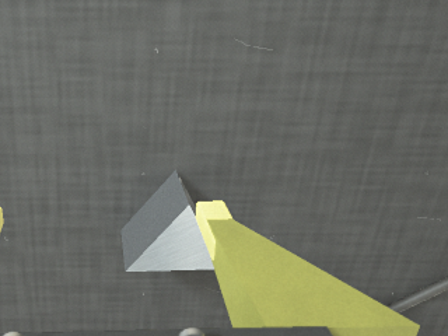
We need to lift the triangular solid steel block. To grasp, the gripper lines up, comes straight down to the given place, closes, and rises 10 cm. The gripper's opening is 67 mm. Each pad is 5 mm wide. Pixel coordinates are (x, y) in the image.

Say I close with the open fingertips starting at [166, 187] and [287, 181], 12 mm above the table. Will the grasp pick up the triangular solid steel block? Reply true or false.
false
